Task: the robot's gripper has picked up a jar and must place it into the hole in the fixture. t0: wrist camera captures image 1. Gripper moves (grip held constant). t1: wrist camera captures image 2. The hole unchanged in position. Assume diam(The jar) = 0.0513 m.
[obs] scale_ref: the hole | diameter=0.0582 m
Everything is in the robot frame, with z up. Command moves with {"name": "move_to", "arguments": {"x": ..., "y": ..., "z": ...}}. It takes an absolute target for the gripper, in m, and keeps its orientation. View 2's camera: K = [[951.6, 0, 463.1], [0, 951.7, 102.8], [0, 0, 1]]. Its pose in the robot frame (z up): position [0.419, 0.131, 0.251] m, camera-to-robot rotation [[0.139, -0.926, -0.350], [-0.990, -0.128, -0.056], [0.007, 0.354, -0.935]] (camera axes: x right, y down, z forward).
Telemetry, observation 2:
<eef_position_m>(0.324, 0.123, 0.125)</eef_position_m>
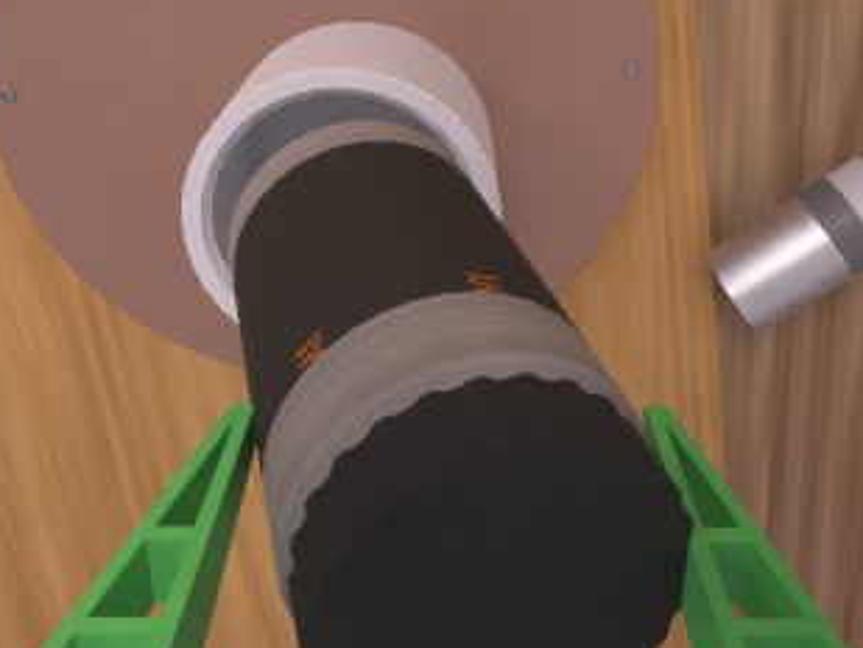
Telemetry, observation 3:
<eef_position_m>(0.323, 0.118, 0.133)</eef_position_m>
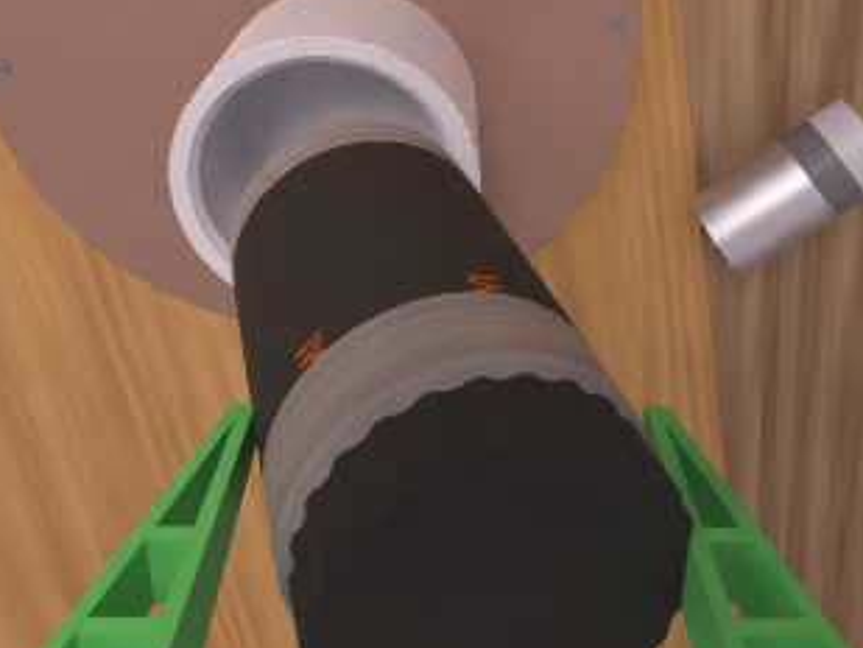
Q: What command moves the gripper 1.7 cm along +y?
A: {"name": "move_to", "arguments": {"x": 0.323, "y": 0.135, "z": 0.133}}
